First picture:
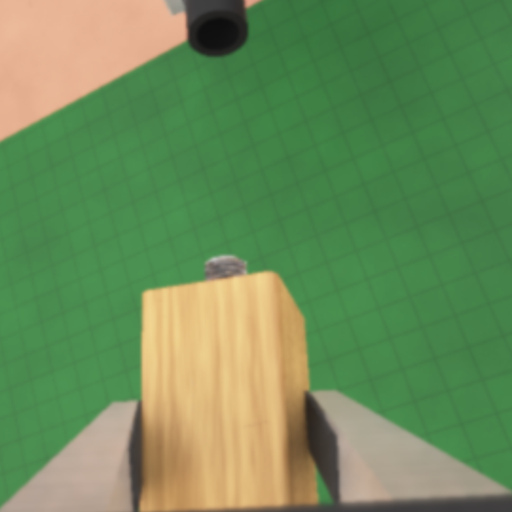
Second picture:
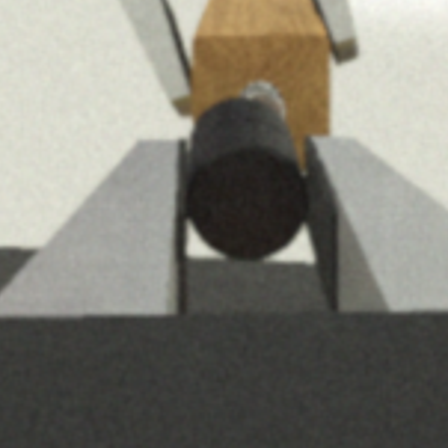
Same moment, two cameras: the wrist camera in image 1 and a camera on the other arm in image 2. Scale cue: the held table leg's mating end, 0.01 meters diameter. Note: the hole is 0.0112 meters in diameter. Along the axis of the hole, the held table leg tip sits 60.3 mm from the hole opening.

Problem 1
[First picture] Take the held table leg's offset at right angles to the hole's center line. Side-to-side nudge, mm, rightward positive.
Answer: 3 mm
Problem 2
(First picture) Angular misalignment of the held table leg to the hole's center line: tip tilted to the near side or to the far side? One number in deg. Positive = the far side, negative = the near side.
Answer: -2
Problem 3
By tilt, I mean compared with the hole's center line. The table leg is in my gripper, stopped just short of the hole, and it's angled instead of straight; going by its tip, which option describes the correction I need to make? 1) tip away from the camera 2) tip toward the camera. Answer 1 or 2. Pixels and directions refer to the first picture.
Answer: 1
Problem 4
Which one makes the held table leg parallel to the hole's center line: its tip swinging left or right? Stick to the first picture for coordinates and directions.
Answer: Left
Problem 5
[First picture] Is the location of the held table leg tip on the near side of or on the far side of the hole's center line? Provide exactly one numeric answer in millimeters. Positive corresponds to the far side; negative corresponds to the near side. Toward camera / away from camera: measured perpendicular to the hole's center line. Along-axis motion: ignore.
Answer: 13
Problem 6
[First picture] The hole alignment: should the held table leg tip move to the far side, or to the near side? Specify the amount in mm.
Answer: Near side, 13 mm
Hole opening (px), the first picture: (217, 34)
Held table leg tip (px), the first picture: (225, 265)
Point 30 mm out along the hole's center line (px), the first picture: (226, 126)
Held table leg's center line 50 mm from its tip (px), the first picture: (232, 487)
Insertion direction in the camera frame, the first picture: [-0.04, -0.88, 0.48]
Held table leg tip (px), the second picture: (261, 115)
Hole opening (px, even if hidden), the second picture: (240, 148)
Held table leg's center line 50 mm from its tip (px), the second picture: (260, 66)
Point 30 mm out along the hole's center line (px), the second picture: (233, 98)
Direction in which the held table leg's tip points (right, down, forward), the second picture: [-0.07, 0.09, -0.99]
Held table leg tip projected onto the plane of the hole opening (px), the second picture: (284, 221)
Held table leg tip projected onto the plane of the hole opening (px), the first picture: (208, 70)
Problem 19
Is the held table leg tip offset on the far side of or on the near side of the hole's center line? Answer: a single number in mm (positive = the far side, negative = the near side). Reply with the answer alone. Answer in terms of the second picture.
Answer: 12
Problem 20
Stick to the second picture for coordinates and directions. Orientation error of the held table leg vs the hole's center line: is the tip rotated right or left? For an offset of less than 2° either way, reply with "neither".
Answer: Left
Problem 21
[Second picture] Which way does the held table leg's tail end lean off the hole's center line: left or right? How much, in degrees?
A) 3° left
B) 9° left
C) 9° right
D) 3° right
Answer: D
